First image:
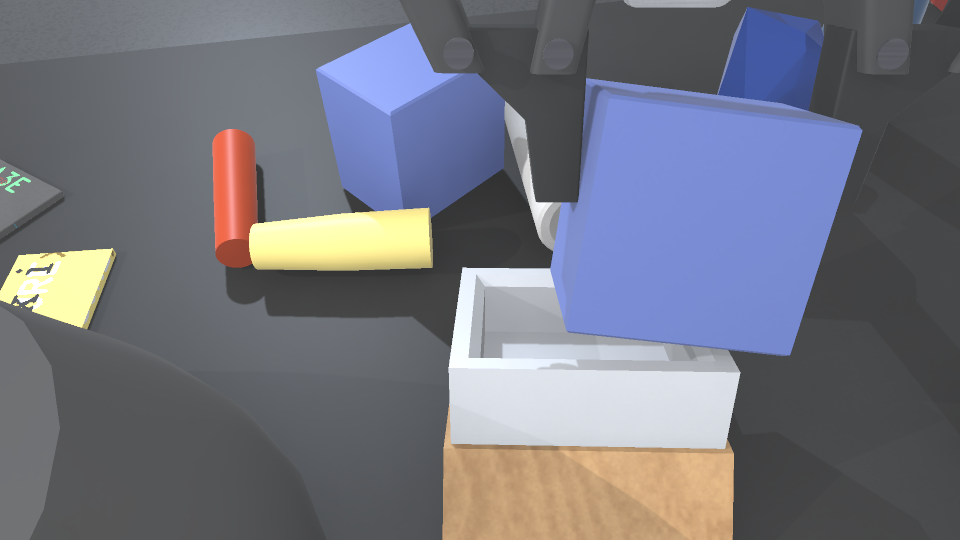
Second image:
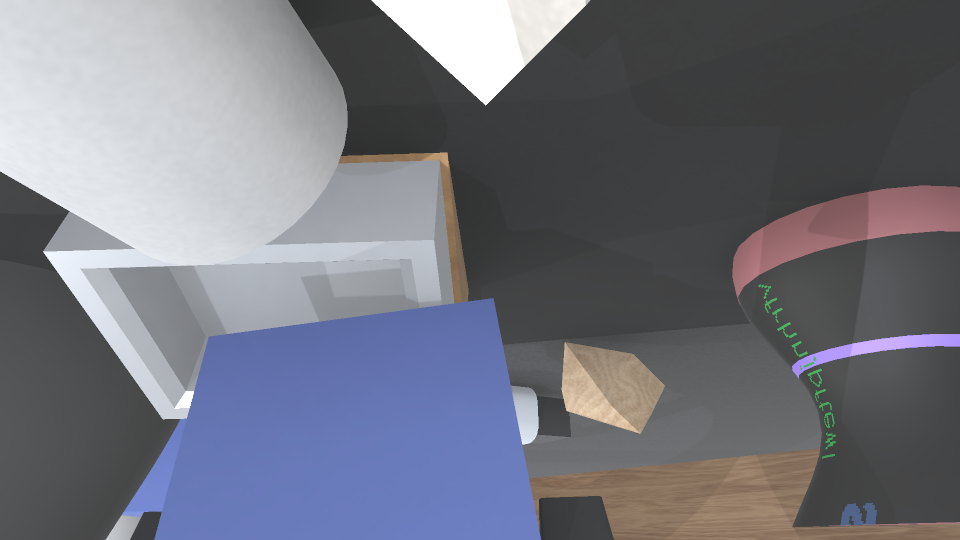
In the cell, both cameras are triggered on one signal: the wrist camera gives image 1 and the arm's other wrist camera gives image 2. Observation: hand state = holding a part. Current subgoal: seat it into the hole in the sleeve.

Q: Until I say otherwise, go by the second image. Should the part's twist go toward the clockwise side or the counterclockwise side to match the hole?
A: clockwise
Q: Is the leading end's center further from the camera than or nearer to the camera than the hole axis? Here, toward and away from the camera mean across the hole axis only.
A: Further
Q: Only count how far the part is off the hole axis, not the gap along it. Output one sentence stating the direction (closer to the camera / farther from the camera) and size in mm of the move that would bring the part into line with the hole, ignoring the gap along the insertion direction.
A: Move it 1 mm closer to the camera.
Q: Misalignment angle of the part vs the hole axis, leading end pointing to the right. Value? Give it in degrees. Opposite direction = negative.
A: -5
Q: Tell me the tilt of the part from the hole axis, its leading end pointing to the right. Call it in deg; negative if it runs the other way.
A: -5
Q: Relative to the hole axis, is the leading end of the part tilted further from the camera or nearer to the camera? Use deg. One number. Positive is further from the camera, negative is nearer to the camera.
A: 7
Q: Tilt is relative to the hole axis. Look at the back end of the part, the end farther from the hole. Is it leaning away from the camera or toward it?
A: Toward it
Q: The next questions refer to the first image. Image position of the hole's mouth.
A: x=581, y=312
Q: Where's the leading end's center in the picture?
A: x=657, y=311
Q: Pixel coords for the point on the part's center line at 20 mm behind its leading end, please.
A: x=681, y=209
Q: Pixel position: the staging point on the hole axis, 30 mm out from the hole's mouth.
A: x=592, y=166
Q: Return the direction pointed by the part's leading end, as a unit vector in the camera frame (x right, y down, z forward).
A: [-0.12, 0.93, 0.35]
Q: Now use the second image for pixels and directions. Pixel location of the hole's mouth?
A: x=278, y=343
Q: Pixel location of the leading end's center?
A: x=371, y=381
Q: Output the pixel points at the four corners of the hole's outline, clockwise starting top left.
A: x=102, y=278, x=397, y=270, x=421, y=395, x=182, y=401
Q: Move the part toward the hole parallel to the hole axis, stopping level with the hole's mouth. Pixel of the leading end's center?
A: x=374, y=362
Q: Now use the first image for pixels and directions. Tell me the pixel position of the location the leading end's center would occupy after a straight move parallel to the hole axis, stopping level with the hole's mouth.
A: x=655, y=327
